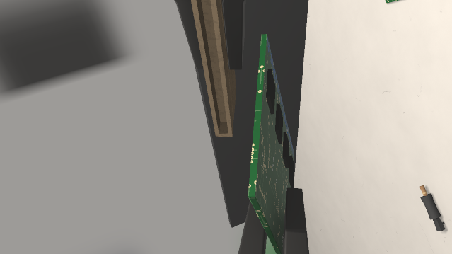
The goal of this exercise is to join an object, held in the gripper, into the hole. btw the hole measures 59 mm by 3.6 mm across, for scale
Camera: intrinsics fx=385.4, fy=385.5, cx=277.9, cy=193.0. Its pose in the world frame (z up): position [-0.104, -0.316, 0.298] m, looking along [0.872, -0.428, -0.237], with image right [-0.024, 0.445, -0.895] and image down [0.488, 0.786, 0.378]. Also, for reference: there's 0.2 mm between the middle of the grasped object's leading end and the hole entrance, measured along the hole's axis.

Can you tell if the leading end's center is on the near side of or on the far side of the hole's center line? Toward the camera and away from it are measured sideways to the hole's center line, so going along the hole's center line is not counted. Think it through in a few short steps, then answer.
Leading end at (280, 103), hole at (214, 76)
Gap along the axis ≈ 0.2 mm
Pushed straight in, it lands at (280, 102)
Its miss has a component of 21.3 px to the far side
Scale that way ≈ 2.18 px/mm
Offset = 21.3 / 2.18 = 9.8 mm
Answer: Far side

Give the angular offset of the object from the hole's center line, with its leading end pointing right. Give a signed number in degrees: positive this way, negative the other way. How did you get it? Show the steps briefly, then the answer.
Leading end at (280, 103)
50 mm back along its center line: (274, 239)
If it were straight, that would be at (279, 239)
The difference has a component of 4.8 px left
At about 3.56 px/mm, that's 4.8 / 3.56 = 1.3 mm
Its rear end leans asin(1.3 / 50) = 1° that way, so its leading end points right
Answer: +1

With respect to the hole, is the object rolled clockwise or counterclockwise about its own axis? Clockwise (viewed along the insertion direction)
Counterclockwise

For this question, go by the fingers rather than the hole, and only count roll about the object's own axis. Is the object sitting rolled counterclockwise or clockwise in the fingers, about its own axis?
Counterclockwise

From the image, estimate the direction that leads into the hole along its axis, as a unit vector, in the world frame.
[0.00, -0.89, -0.45]

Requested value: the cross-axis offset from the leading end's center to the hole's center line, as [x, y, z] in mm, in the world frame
[-11.6, -9.5, 18.8]

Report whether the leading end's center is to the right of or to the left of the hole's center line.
Right

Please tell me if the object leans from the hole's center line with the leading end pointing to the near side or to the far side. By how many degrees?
Near side, 1 deg

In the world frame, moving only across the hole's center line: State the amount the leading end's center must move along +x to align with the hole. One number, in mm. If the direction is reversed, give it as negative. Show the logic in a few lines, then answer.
Move right ≈ -22.0 mm, along [0.08, 0.45, -0.89]
Move to the far side ≈ -9.8 mm, along [1.00, -0.04, 0.08]
x: -22.0 × 0.08 + -9.8 × 1.0 = -11.6 mm
Answer: -11.6
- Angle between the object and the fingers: 11 deg
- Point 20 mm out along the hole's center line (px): (208, 125)
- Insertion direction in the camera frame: [0.01, -0.87, 0.49]
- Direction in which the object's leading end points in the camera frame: [0.03, -0.88, 0.48]
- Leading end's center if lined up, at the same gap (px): (214, 76)
